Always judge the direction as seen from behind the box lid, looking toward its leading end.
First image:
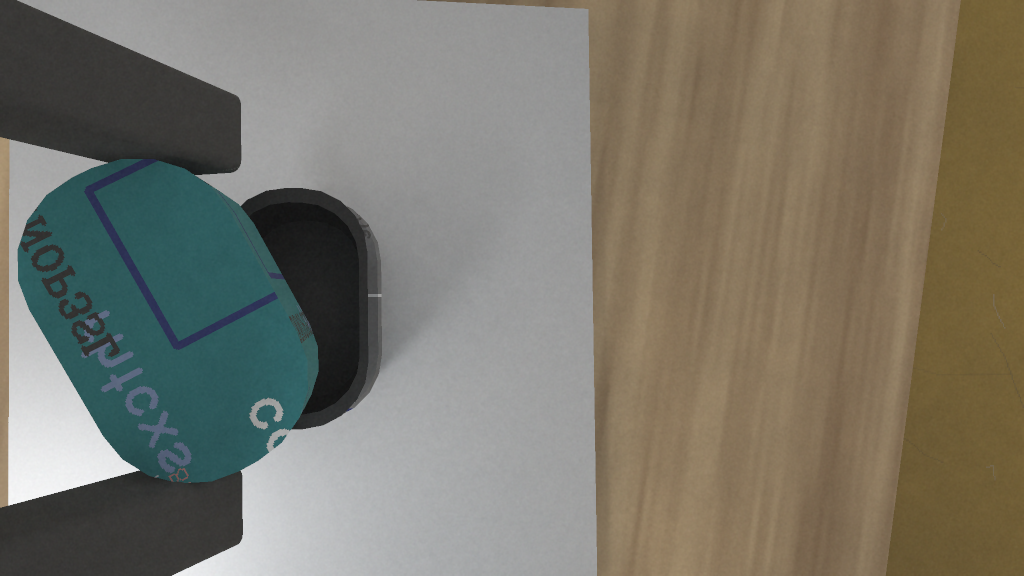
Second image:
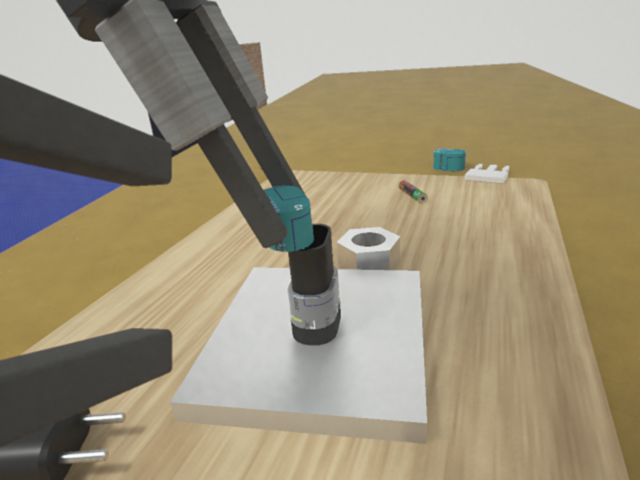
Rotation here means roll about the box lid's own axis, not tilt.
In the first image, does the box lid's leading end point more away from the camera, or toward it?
Away
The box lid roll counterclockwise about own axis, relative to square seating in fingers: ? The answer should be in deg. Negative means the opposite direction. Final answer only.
27.7
